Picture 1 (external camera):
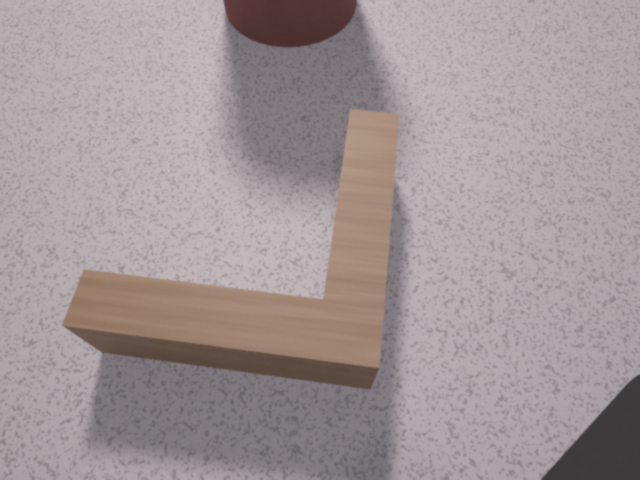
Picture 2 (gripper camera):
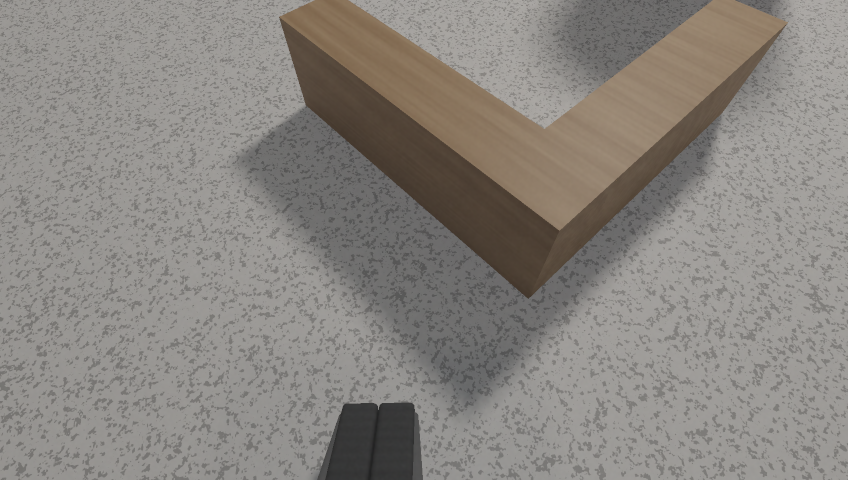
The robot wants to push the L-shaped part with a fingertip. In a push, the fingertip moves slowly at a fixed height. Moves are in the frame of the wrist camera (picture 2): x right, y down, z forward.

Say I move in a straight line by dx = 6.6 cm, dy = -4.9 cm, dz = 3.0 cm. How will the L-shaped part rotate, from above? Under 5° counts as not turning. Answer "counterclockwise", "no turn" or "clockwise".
counterclockwise
